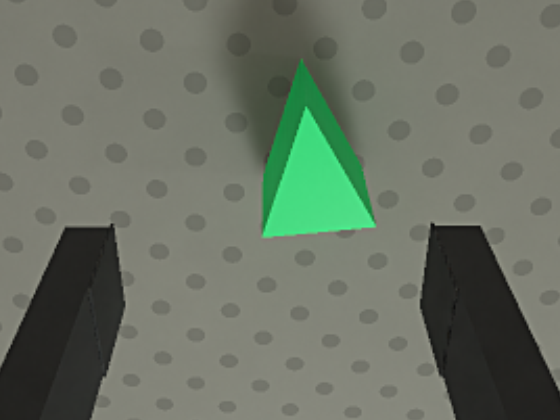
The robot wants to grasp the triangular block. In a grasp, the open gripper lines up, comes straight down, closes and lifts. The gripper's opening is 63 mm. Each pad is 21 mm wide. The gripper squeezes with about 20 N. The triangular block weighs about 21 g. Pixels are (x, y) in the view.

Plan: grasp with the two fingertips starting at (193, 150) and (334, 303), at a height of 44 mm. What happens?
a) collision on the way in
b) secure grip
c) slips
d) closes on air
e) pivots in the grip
d
